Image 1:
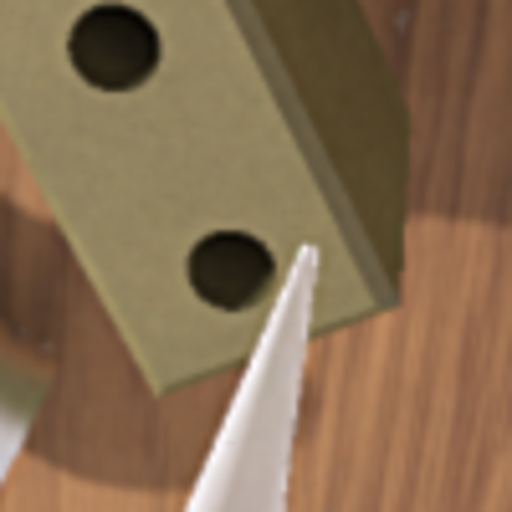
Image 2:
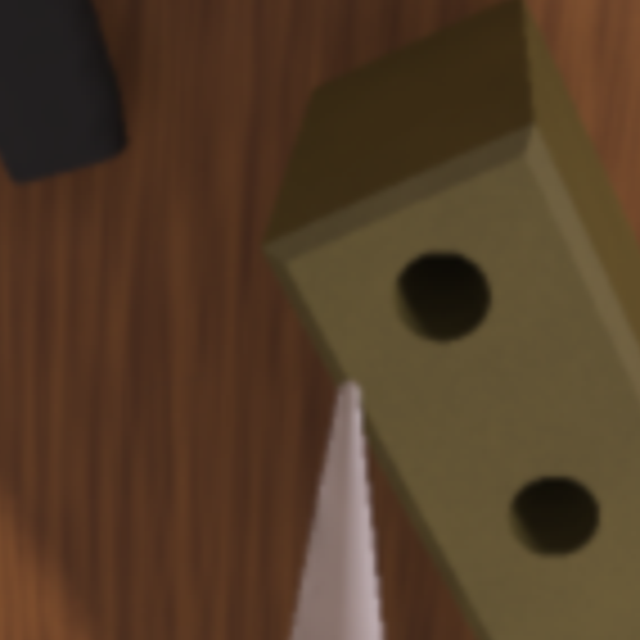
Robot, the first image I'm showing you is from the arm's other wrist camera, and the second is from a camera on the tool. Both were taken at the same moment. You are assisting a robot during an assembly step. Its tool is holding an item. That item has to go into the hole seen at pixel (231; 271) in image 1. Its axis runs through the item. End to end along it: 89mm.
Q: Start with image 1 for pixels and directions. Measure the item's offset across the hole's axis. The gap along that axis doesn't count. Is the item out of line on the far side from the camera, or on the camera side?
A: On the camera side, 7 mm.
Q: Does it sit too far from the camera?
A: No.
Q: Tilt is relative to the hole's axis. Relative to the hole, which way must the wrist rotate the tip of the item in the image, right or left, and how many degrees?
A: Left, 3 degrees
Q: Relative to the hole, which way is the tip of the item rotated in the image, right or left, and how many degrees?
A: Right, 3 degrees
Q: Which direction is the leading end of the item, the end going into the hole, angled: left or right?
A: right
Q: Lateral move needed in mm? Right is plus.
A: -7 mm
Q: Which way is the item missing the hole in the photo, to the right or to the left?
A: It's missing it to the right.
